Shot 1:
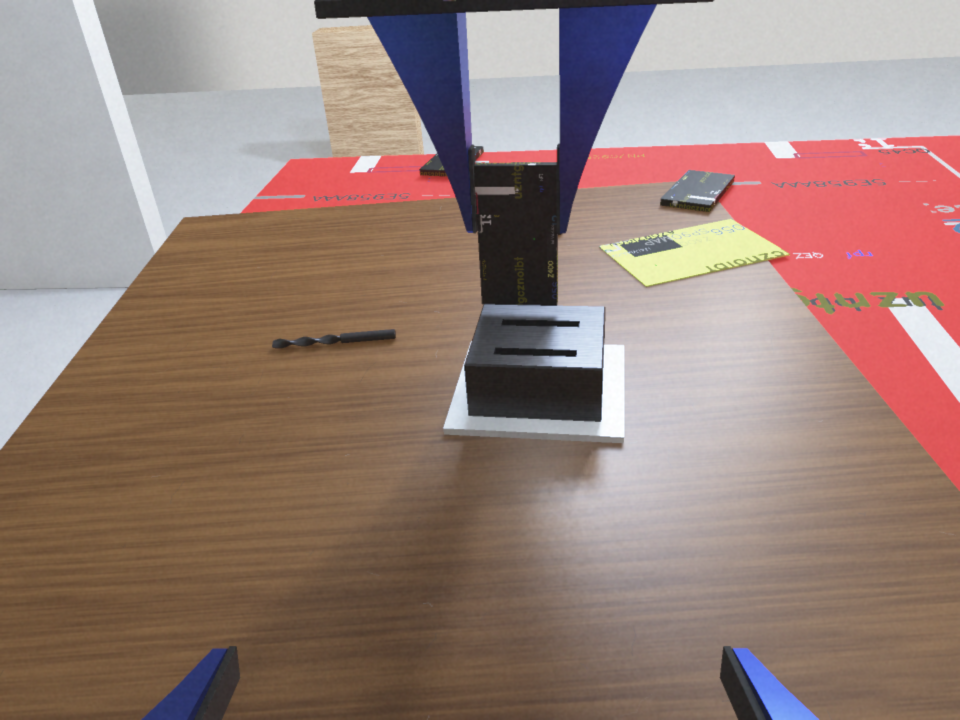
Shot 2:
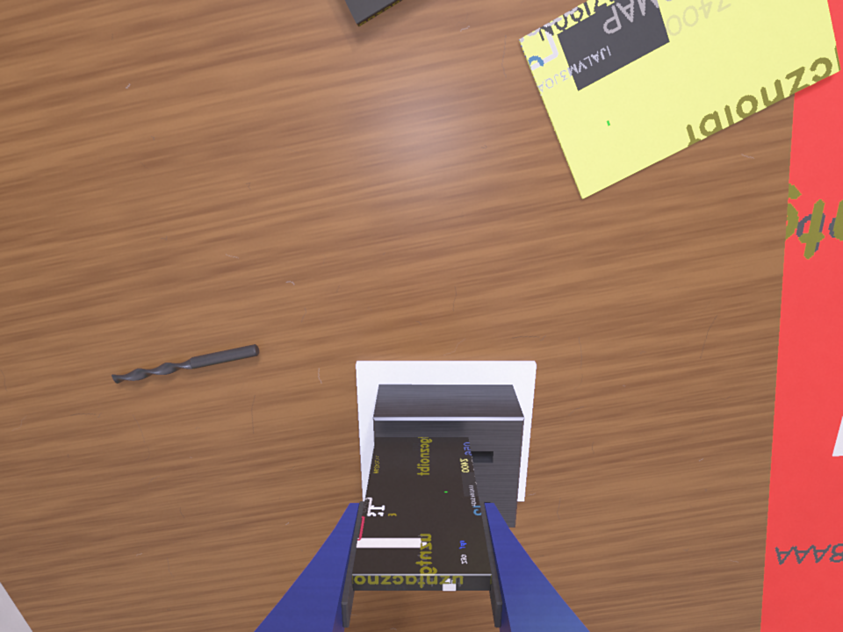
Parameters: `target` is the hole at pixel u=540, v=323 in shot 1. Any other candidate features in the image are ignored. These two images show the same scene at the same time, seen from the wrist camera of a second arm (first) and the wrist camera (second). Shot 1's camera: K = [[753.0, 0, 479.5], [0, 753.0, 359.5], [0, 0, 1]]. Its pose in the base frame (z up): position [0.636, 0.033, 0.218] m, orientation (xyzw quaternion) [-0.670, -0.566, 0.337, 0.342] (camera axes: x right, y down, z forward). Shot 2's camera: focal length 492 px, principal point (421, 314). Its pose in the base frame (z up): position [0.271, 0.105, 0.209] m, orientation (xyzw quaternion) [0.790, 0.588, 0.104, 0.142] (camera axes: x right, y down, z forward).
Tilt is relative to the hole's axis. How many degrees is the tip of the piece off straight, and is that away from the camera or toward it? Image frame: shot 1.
3°, toward the camera

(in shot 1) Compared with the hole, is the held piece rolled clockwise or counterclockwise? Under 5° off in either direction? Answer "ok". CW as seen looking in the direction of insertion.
ok

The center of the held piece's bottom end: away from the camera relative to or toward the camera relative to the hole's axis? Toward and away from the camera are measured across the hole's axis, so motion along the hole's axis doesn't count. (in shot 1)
Away

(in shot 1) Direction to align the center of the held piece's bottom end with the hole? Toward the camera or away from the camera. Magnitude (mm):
9.8 mm toward

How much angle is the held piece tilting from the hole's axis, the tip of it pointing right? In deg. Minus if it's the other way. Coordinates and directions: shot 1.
-1

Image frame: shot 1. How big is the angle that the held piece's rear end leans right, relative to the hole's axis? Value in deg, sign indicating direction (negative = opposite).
1

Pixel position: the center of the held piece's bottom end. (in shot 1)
(519, 303)

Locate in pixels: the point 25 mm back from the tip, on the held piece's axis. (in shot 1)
(518, 245)

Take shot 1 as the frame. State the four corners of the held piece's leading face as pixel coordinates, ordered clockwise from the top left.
(483, 299), (557, 301), (557, 306), (481, 304)

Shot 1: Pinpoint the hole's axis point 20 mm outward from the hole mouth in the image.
(539, 278)

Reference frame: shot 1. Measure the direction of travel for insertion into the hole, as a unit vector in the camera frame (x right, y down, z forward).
[0.06, 0.84, 0.54]

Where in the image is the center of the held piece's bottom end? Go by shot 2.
(421, 443)

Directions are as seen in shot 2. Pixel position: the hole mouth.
(448, 457)

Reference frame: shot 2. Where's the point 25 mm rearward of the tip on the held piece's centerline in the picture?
(421, 490)

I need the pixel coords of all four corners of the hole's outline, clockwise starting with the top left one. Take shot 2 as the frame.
(403, 451), (493, 451), (492, 463), (403, 463)

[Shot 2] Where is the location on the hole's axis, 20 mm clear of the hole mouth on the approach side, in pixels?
(451, 496)

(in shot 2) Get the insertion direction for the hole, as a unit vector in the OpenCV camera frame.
[0.00, -0.35, 0.94]

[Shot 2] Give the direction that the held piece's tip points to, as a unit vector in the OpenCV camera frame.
[0.00, -0.29, 0.96]

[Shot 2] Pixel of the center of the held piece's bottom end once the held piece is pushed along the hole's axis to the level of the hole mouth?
(421, 435)

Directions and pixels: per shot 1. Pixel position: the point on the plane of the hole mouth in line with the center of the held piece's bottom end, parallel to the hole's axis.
(520, 312)

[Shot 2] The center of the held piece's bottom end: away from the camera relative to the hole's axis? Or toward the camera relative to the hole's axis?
Toward

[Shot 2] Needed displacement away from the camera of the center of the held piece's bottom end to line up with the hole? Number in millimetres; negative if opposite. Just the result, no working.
9.2

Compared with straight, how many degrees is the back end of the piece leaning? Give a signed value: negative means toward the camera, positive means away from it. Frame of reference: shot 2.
-3°

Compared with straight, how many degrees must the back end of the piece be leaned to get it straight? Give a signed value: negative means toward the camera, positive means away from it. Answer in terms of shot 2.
+3°
